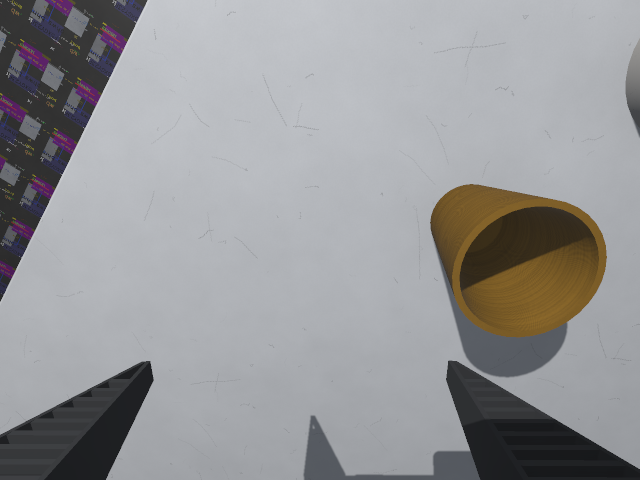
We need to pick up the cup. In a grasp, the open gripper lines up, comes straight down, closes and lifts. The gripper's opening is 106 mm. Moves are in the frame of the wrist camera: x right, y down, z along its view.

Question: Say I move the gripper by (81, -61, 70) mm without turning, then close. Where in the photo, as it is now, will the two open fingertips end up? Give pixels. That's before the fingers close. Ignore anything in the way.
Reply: (358, 214) and (556, 213)

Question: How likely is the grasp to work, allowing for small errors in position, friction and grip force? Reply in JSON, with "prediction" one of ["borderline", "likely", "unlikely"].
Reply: {"prediction": "unlikely"}
